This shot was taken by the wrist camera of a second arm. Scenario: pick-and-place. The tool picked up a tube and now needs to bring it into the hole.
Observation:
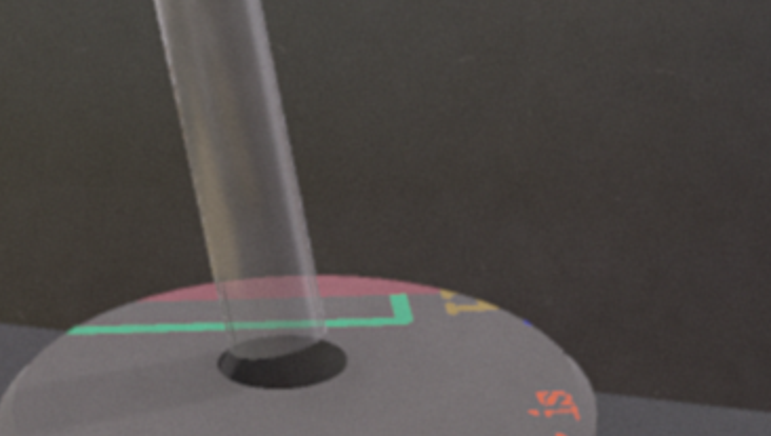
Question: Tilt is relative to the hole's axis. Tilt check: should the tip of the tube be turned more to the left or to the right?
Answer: left
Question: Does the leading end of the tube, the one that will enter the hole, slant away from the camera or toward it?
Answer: toward
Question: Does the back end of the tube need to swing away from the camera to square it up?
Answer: No
